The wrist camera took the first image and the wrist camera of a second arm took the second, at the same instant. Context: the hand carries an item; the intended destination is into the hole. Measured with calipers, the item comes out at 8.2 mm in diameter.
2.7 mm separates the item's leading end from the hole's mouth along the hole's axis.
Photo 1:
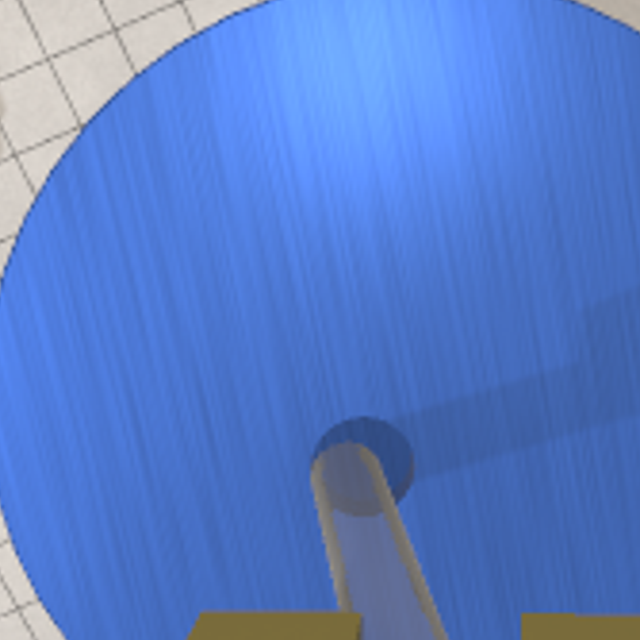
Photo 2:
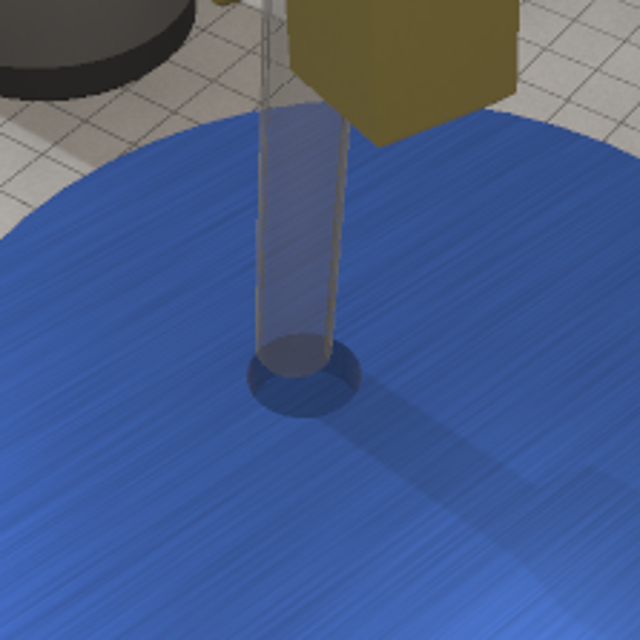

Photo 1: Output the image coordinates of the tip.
[346, 476]
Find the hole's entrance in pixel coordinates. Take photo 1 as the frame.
[363, 467]
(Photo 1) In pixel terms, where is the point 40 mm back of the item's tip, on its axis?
[393, 633]
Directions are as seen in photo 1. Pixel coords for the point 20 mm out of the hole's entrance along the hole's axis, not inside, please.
[363, 530]
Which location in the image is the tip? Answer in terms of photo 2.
[293, 346]
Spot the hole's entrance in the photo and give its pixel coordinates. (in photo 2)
[304, 374]
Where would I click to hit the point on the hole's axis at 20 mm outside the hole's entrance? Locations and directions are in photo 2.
[301, 236]
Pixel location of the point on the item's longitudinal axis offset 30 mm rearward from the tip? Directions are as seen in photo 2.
[303, 148]
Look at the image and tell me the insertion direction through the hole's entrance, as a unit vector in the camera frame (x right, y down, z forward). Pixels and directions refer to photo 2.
[-0.04, 0.70, 0.71]
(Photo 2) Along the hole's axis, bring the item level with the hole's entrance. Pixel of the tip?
[294, 363]
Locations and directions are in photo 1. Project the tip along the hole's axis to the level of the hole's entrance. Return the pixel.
[346, 468]
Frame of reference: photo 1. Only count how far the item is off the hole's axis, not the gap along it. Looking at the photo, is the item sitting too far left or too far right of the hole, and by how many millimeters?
Too far left, 2 mm
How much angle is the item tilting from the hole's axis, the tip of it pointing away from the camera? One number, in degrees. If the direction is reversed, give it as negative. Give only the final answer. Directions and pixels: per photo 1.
0
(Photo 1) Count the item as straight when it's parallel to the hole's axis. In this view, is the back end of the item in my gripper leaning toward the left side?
No
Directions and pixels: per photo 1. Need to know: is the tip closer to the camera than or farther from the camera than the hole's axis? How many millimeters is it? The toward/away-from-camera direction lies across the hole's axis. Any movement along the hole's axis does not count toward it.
0 mm
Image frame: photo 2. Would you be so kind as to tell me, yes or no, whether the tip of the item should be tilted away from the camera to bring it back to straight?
No
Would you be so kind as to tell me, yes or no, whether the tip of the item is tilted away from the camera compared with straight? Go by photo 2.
Yes
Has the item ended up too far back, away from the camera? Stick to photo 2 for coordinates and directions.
Yes
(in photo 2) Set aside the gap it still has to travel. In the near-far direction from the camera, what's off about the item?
It's too far from the camera.
